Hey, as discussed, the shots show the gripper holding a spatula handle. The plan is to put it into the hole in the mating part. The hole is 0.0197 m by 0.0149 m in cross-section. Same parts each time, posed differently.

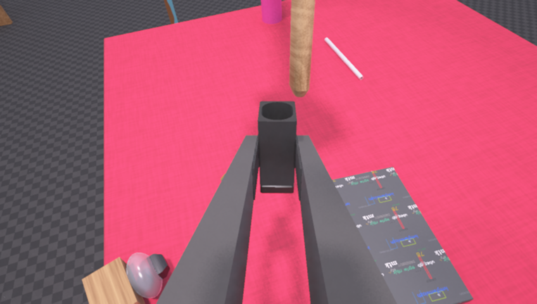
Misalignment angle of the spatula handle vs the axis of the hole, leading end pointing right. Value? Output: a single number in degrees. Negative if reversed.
0
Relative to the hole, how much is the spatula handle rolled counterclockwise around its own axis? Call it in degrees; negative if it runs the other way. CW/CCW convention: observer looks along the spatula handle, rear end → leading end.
17
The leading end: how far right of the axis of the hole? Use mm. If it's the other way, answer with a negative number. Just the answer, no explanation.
10.1
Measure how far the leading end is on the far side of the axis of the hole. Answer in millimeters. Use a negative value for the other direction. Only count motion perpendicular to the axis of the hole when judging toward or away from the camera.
10.5
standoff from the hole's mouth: 4.1 mm

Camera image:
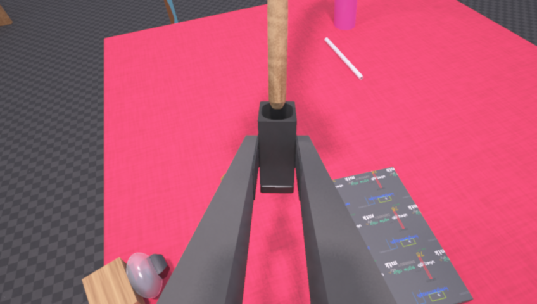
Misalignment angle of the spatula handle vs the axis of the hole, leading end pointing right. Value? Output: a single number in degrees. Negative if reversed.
0
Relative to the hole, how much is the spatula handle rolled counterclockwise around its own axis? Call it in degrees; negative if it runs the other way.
0
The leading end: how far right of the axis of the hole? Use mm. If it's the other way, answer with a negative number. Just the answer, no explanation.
0.0
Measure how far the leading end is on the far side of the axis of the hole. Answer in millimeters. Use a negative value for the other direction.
0.0
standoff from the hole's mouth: 2.6 mm
